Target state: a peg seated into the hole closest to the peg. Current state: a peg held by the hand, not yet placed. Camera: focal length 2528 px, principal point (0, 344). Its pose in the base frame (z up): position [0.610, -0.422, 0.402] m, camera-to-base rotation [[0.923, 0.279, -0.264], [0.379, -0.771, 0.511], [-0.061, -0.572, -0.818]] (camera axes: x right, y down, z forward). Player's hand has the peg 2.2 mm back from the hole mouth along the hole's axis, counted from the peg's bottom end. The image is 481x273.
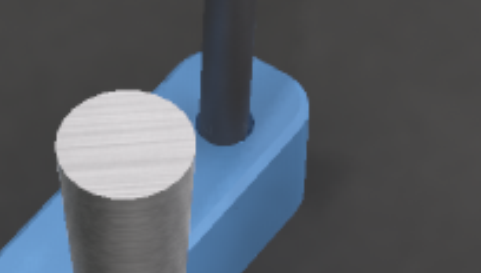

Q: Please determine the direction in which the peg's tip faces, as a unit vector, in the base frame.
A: [-0.04, 0.04, -1.00]
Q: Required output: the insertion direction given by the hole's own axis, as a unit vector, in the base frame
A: [0.00, 0.00, -1.00]
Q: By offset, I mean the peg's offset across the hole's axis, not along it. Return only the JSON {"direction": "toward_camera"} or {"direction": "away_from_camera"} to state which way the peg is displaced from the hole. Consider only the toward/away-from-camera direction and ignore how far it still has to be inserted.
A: {"direction": "toward_camera"}
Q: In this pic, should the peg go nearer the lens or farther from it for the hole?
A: Farther
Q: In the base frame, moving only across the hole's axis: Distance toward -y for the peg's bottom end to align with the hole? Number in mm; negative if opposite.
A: -3
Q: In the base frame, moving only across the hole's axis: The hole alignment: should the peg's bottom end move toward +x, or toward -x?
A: -x
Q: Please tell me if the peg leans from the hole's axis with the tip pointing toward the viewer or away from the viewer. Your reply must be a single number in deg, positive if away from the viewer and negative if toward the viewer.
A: 3
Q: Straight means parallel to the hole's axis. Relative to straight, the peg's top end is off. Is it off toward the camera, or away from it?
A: toward
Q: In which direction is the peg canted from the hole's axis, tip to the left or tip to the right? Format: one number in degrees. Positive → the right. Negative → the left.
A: -1
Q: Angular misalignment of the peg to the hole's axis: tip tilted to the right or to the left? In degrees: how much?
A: left, 1°
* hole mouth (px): (224, 122)
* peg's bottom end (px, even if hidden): (223, 129)
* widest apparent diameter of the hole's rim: 59 px
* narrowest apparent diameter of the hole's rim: 45 px
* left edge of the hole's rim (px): (195, 122)
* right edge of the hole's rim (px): (254, 123)
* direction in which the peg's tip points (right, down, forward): [0.04, 0.53, 0.85]
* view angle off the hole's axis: 40°
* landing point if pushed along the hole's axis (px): (223, 136)
